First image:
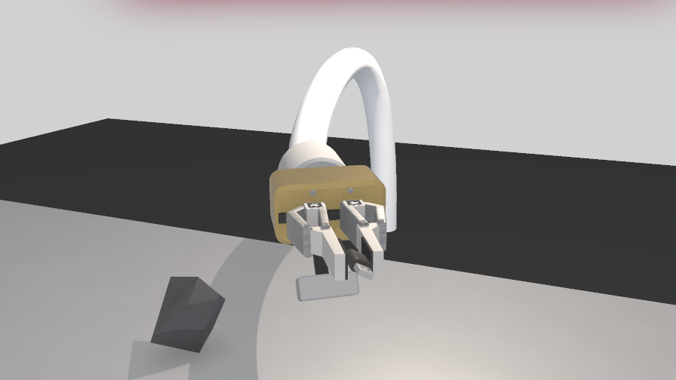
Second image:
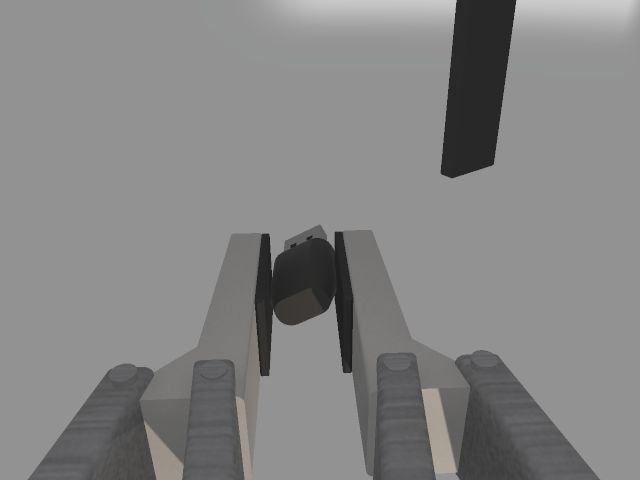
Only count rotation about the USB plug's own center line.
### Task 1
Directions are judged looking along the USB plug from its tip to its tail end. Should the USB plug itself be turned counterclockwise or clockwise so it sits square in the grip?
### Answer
counterclockwise

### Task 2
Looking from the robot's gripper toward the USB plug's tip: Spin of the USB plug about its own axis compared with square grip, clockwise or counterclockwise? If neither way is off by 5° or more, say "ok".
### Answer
counterclockwise

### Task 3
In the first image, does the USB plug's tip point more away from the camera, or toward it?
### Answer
toward
